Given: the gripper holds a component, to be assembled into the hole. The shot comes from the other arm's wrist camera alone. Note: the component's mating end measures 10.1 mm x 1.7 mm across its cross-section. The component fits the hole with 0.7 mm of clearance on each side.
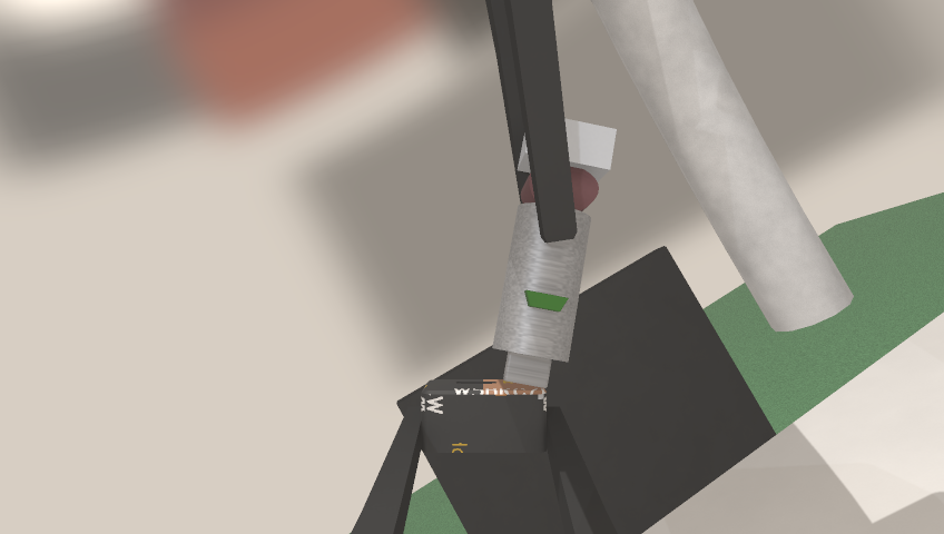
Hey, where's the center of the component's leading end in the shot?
(525, 384)
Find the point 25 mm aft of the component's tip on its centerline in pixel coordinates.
(543, 275)
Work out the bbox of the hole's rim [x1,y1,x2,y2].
[456, 381, 496, 383]
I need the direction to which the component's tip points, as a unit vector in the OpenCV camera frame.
[-0.18, 0.97, -0.13]
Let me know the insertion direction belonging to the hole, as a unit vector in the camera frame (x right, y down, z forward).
[0.00, 1.00, -0.01]
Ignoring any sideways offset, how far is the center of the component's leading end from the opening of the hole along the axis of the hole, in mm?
5.5 mm
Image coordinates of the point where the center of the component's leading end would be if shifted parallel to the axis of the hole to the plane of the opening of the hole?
(525, 409)
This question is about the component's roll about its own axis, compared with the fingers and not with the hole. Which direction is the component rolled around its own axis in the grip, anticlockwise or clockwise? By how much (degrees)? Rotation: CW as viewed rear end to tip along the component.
clockwise, 2°
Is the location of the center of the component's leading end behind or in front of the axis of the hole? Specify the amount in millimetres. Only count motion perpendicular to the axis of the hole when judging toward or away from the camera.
in front, 31.3 mm
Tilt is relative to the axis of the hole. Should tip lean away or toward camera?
away
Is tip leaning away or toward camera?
toward
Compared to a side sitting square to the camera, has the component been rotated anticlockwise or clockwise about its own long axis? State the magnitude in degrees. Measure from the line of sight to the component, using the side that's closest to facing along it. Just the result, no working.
anticlockwise, 9°
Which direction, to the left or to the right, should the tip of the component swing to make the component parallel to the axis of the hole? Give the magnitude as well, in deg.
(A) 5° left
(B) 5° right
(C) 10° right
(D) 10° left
C
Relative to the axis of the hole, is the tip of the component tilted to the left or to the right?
left
